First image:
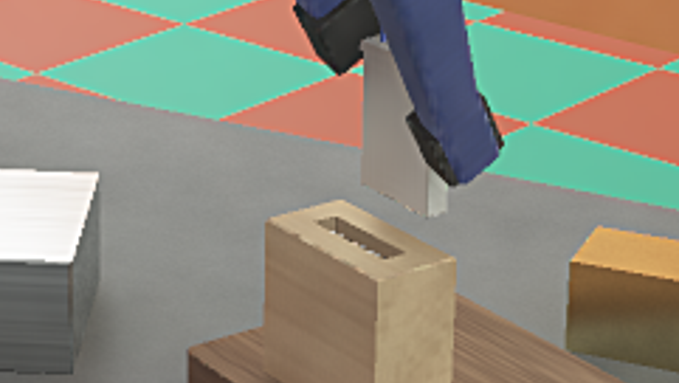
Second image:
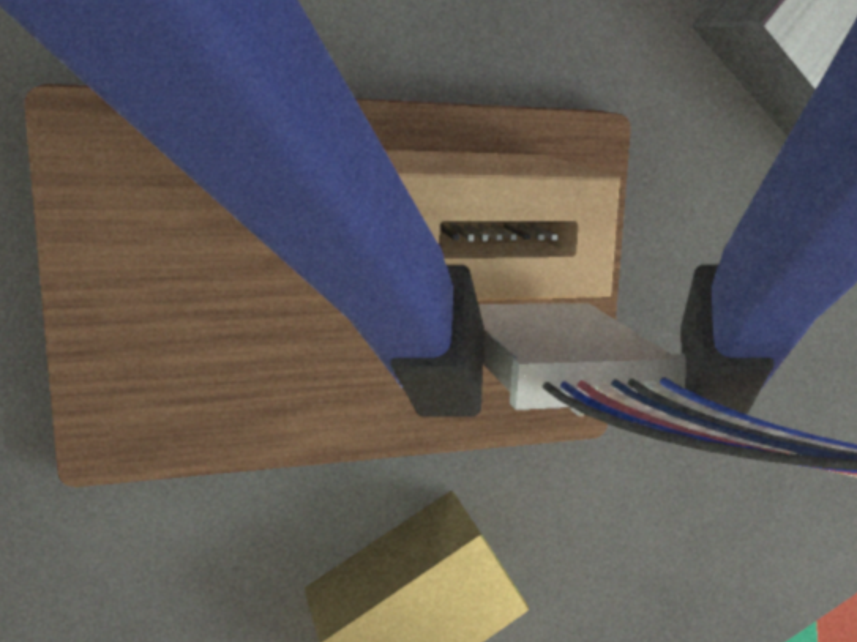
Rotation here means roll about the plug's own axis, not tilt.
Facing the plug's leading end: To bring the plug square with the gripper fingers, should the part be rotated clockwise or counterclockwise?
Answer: clockwise
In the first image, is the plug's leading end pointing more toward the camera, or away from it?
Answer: away
